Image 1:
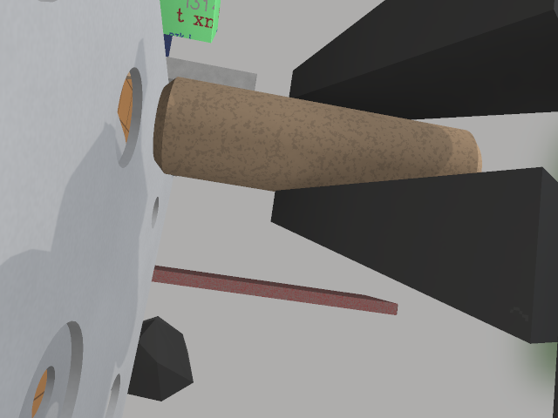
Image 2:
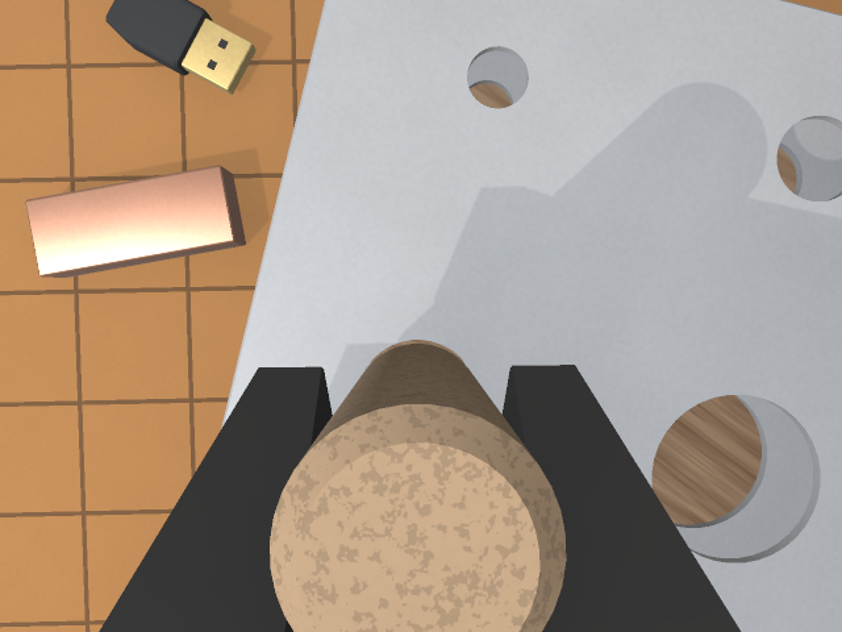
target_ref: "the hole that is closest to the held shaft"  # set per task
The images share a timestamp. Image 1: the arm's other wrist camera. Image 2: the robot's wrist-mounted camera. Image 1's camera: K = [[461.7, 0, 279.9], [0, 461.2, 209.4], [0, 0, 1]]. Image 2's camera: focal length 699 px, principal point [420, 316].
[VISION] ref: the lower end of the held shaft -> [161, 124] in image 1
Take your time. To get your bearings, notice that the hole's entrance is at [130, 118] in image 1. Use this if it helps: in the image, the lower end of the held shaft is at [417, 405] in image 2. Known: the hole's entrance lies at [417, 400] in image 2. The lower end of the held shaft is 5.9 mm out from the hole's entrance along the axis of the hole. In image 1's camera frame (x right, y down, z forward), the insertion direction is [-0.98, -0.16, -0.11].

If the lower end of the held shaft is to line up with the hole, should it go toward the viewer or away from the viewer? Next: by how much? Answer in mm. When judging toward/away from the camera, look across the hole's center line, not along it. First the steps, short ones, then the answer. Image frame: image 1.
Tip at [161, 124], hole at [130, 118]
Gap along the axis ≈ 5.9 mm
Pushed straight in, it lands at [130, 118]
Its miss has a component of 0.2 px away from the viewer
Scale that way ≈ 1.27 px/mm
Offset = 0.2 / 1.27 = 0.2 mm
Answer: toward, 0.2 mm
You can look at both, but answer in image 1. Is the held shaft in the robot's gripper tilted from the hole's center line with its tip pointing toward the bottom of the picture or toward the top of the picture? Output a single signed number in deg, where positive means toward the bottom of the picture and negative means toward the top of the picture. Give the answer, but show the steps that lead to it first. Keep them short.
Tip at [161, 124]
50 mm back along its center line: [409, 167]
If it were straight, that would be at [409, 167]
The difference has a component of 0.2 px toward the top of the picture
At about 4.96 px/mm, that's 0.2 / 4.96 = 0.0 mm
Its tail end leans asin(0.0 / 50) = 0° that way
Answer: 0
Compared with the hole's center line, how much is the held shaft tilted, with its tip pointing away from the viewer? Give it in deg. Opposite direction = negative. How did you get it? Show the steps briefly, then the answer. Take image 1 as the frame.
Tip at [161, 124]
50 mm back along its center line: [409, 167]
If it were straight, that would be at [409, 167]
The difference has a component of 0.0 px toward the viewer
At about 1.79 px/mm, that's 0.0 / 1.79 = 0.0 mm
Its tail end leans asin(0.0 / 50) = 0° that way
Answer: 0
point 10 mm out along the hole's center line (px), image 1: [182, 127]
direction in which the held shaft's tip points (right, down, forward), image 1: [-0.98, -0.16, -0.11]
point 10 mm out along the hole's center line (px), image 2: [417, 411]
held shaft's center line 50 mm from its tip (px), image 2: [417, 507]
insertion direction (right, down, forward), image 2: [-0.01, -0.03, 1.00]
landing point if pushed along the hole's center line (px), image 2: [417, 399]
